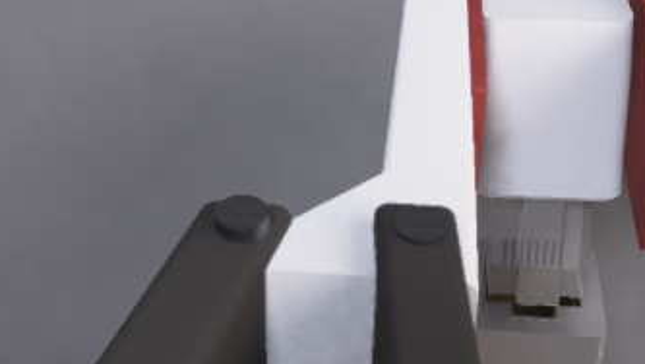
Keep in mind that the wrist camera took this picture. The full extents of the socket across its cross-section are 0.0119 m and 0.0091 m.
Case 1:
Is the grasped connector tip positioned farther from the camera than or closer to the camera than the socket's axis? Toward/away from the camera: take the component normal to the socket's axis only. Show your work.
Leading end at (534, 282), socket at (531, 285)
Gap along the axis ≈ 2.9 mm
Pushed straight in, it lands at (531, 299)
Its miss has a component of 13.6 px closer to the camera
Scale that way ≈ 5.44 px/mm
Offset = 13.6 / 5.44 = 2.5 mm
=> Closer
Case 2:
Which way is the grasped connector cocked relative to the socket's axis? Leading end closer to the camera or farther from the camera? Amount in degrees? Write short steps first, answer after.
If it were straight, the grasped connector would be seen about 48° from end-on
It's seen about 59° from end-on
Its rear end leans 59 - 48 = 11° farther from the camera, so its leading end points closer to the camera
=> 11 degrees closer
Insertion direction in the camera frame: [-0.01, 0.84, 0.54]
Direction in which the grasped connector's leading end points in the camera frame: [0.01, 0.93, 0.36]
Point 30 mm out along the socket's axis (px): (558, 92)
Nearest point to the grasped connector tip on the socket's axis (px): (533, 268)
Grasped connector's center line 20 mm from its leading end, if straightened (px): (551, 154)
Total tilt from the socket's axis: 12 degrees
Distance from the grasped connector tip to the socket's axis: 2.5 mm
